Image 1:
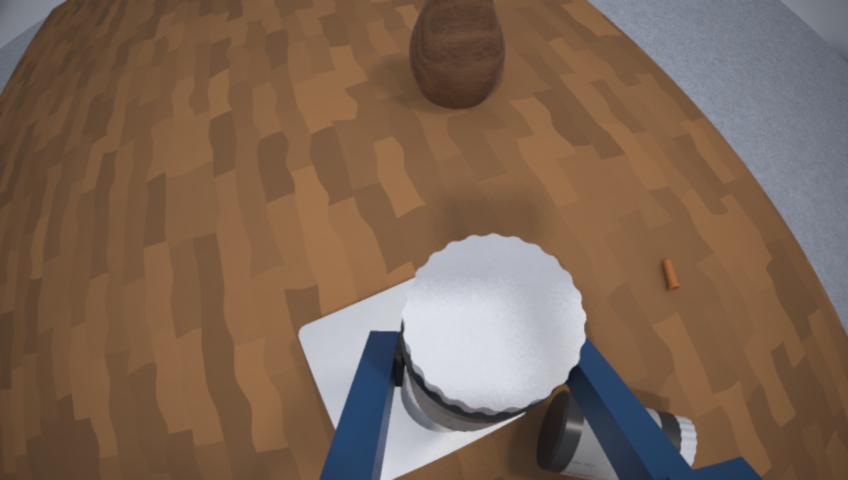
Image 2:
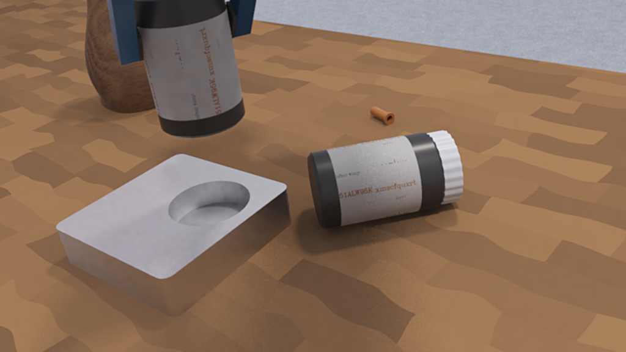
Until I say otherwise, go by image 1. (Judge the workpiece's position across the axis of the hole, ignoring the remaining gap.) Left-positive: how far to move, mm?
7.4 mm
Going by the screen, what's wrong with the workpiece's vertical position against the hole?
It's low
